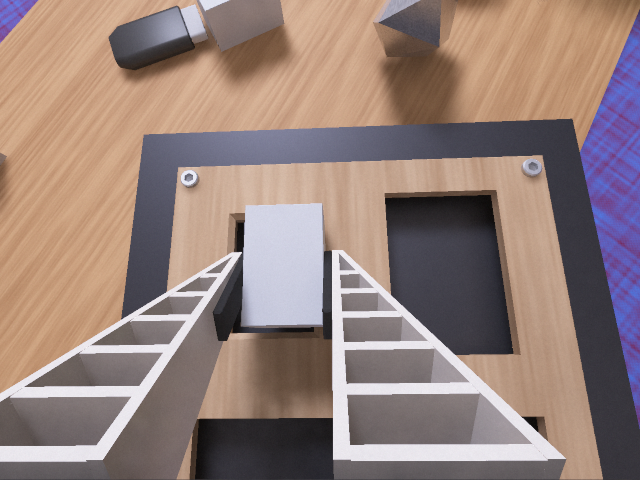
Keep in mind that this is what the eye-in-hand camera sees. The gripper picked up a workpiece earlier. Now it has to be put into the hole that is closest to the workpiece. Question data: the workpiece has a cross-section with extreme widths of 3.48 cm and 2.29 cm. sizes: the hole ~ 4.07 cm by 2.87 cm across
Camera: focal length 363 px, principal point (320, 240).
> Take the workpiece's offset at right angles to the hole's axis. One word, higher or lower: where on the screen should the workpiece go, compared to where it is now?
higher
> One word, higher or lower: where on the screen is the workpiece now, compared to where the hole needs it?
lower
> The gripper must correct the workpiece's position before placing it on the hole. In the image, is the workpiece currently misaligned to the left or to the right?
To the right
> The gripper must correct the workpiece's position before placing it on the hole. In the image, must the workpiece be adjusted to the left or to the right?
To the left
